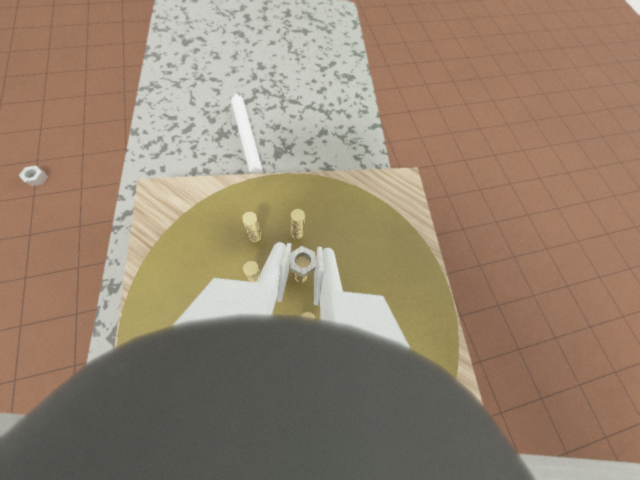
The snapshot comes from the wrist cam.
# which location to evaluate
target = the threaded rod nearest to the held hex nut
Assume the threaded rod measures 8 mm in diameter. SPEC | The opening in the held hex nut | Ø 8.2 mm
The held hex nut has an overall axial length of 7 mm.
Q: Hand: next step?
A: It's lined up and straight, so push it straight on.
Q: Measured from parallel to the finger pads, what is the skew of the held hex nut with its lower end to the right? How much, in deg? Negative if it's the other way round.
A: 0
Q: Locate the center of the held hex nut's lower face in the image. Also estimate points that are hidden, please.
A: [302, 263]
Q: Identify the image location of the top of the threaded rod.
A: [302, 263]
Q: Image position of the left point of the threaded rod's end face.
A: [295, 263]
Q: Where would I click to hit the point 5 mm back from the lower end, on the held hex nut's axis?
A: [302, 260]
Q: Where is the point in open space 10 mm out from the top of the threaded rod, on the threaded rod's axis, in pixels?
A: [303, 258]
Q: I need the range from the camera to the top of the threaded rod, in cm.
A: 14.8 cm
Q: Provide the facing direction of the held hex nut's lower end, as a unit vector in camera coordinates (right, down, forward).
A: [-0.09, 0.36, 0.93]
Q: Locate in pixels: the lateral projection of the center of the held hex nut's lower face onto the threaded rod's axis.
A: [302, 263]
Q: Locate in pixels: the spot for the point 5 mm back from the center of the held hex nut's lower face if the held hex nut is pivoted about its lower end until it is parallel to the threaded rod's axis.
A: [302, 260]
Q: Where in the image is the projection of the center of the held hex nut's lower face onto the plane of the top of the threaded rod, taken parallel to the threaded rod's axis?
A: [302, 263]
